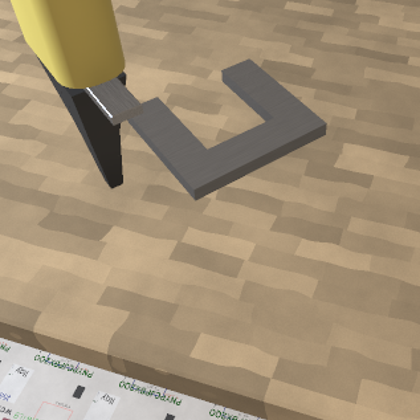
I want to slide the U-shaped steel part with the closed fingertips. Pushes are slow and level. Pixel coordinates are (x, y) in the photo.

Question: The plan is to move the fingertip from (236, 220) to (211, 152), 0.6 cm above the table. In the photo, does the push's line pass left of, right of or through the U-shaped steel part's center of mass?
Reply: Left of it

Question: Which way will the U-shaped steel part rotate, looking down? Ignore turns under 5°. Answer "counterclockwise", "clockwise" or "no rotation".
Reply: clockwise
